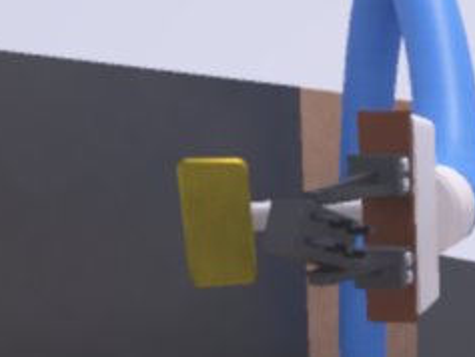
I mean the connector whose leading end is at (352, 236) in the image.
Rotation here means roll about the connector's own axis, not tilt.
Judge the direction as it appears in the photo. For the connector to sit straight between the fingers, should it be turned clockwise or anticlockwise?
anticlockwise
